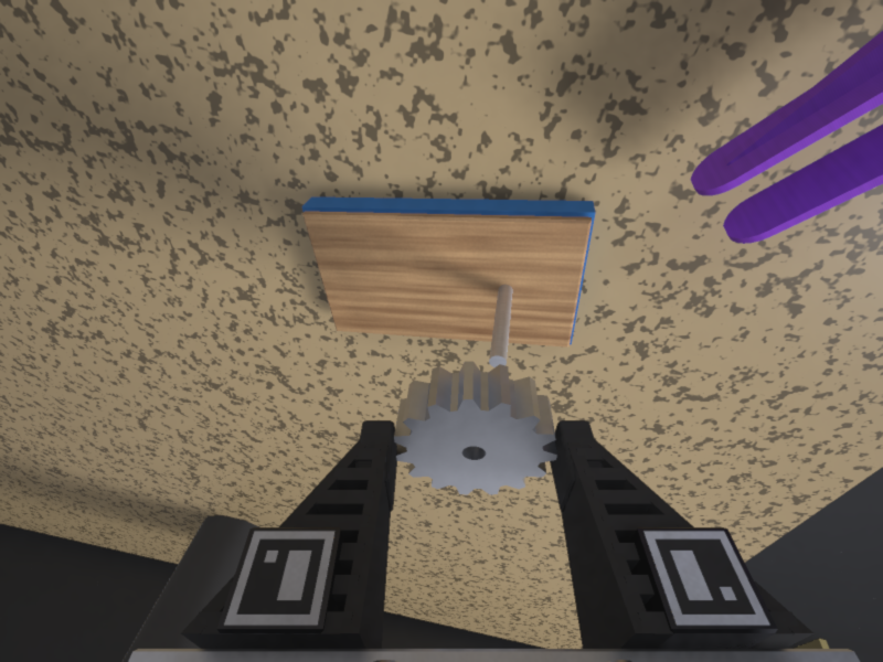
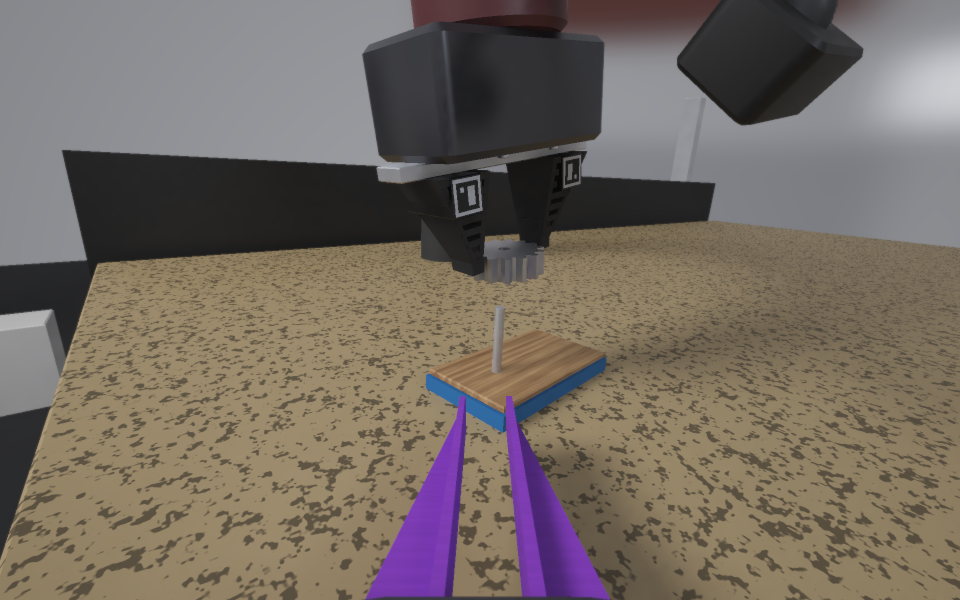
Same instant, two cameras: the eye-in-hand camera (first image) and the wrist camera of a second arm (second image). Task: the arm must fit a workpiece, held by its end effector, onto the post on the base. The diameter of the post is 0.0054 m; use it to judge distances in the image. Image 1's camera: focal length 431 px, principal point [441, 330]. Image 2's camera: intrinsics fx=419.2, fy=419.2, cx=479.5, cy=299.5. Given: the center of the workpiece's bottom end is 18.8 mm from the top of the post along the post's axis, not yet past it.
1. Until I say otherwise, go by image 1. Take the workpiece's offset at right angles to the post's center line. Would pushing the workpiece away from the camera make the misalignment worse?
Yes
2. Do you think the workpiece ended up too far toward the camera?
No
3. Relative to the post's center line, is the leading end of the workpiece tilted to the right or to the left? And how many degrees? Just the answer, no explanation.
Left, 6.1 degrees
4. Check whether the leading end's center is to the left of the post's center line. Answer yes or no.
Yes
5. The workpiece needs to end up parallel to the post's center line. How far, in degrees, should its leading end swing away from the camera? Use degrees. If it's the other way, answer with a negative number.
-0.9
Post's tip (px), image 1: [497, 362]
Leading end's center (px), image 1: [474, 415]
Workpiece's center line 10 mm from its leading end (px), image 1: [474, 444]
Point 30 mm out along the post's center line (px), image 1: [489, 443]
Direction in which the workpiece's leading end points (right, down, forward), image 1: [0.07, -0.65, 0.76]
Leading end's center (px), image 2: [504, 271]
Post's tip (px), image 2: [500, 307]
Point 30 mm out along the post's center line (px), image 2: [503, 252]
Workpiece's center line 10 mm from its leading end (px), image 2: [504, 253]
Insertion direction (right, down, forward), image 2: [-0.05, 0.96, 0.29]
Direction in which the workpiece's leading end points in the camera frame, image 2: [0.02, 0.93, 0.37]
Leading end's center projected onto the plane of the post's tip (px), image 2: [502, 304]
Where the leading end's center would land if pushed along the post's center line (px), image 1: [481, 367]
